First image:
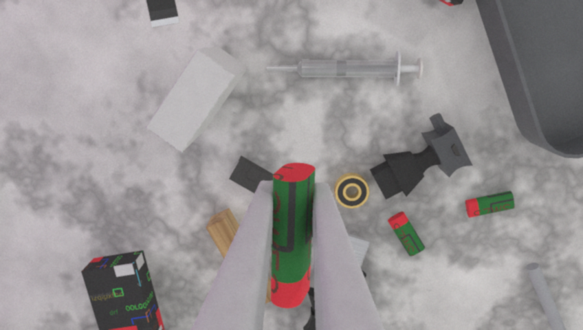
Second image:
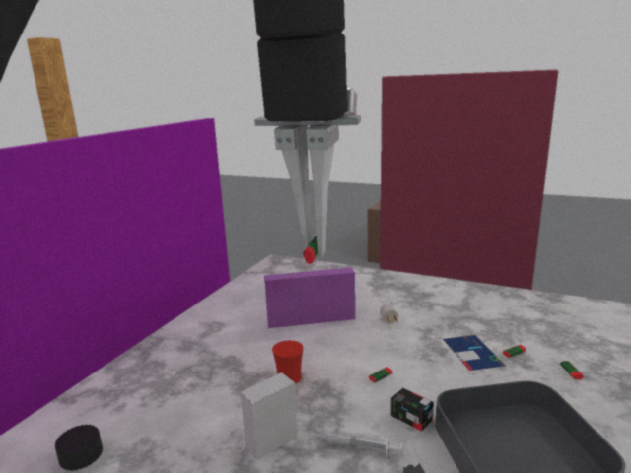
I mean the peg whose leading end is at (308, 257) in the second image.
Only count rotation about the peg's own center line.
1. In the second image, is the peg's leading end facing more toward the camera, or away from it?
Toward

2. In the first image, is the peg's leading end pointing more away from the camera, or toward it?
Away

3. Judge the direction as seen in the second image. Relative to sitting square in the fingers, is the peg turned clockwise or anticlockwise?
Anticlockwise

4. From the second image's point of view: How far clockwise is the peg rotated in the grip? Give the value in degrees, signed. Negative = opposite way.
-18.0
